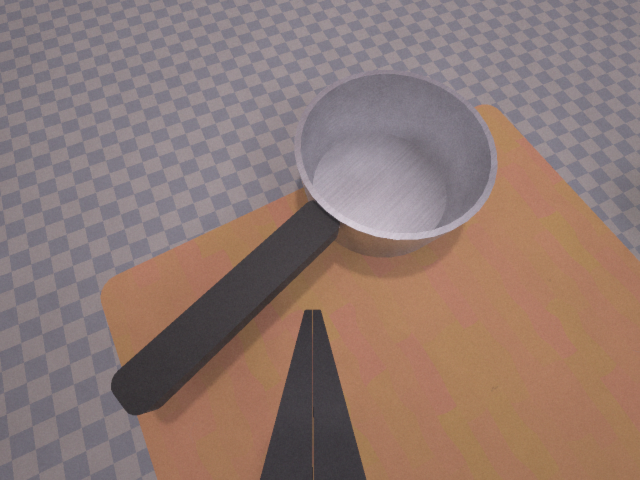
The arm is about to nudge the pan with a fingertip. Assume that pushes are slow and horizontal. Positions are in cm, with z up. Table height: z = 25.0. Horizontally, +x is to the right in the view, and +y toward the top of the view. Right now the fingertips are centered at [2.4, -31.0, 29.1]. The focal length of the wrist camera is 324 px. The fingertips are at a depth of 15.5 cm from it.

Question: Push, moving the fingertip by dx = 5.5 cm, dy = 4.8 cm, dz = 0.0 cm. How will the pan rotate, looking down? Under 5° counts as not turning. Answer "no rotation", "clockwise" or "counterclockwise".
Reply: counterclockwise
